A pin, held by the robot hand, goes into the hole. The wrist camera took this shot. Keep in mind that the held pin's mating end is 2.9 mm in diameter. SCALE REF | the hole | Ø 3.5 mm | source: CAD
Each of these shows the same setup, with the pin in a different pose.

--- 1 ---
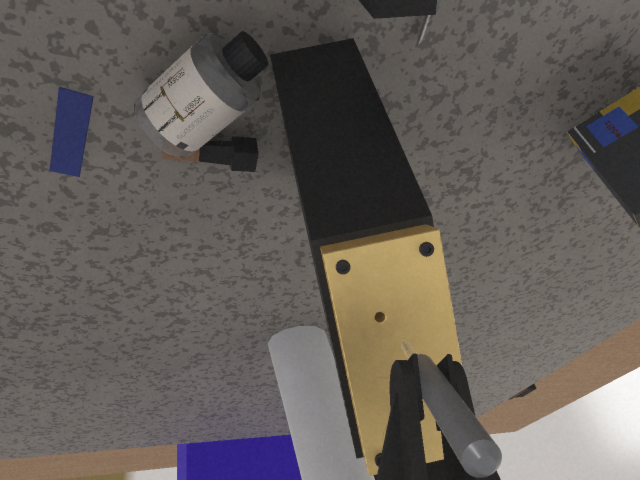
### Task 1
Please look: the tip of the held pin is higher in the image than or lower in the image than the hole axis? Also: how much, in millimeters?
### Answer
3.2 mm lower
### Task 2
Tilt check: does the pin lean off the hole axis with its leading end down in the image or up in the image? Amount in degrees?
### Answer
0 degrees
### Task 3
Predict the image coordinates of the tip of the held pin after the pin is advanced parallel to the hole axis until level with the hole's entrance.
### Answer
[393, 326]
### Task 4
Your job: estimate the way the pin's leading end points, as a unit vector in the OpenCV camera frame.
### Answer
[-0.06, -0.14, 0.99]
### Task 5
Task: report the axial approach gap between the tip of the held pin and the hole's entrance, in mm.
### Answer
13.1

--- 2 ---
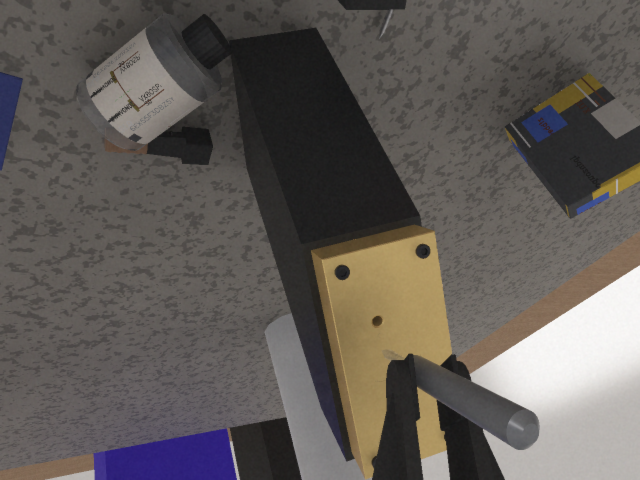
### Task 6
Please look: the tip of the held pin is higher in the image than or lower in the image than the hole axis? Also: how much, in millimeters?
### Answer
4.8 mm lower
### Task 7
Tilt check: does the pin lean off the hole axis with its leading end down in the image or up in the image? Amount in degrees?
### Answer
9 degrees down
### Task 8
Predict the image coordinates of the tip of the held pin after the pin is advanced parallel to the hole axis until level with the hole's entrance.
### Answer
[368, 336]
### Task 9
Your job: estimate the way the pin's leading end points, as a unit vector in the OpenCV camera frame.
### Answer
[-0.30, -0.01, 0.96]
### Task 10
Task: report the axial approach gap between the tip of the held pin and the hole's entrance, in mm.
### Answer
11.9

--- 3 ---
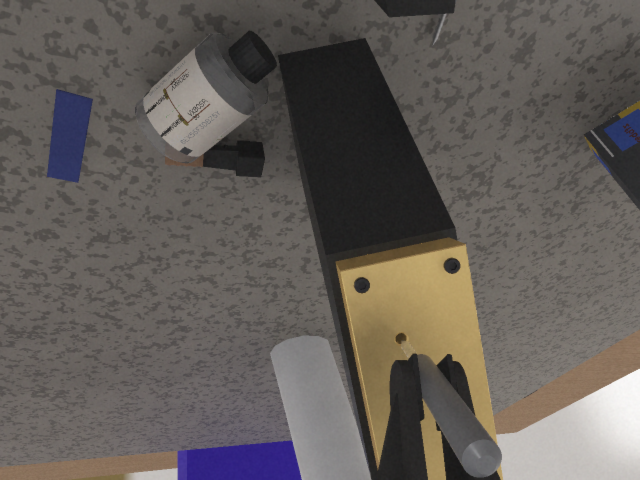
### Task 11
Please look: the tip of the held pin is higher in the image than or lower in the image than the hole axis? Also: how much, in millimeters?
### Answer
0.0 mm
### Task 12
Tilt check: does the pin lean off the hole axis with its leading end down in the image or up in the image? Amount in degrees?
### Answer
0 degrees
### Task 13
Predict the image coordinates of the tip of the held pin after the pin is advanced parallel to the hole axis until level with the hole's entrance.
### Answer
[401, 339]
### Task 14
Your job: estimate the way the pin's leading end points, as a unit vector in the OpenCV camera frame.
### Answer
[-0.06, -0.14, 0.99]
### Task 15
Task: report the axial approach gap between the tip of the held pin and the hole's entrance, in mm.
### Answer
1.2

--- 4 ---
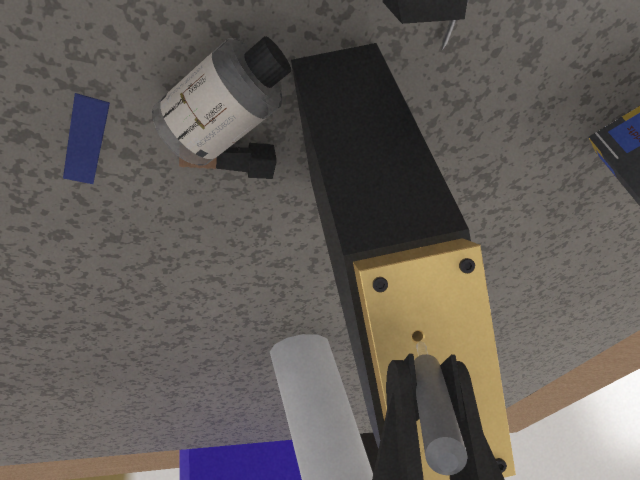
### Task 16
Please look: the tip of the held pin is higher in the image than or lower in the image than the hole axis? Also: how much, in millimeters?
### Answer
0.7 mm higher
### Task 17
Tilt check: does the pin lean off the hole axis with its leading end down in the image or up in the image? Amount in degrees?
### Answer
0 degrees
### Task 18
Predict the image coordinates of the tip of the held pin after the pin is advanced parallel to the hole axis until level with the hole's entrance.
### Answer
[414, 334]
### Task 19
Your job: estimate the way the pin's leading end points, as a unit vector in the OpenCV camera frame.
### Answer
[0.14, -0.13, 0.98]
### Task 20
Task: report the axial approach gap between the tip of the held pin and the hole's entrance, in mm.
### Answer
6.1

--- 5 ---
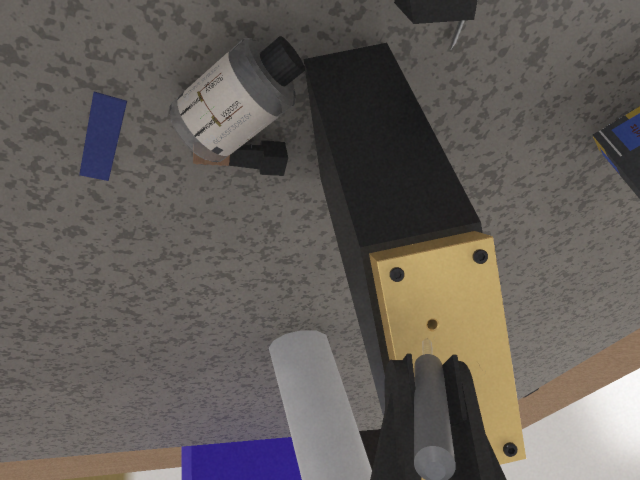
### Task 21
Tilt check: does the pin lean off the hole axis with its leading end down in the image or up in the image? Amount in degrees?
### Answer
3 degrees up
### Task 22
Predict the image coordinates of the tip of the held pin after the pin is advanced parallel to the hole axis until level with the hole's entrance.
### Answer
[415, 325]
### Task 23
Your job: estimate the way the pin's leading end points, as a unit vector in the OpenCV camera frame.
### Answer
[0.20, -0.18, 0.96]
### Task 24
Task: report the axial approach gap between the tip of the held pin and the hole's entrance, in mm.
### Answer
12.2
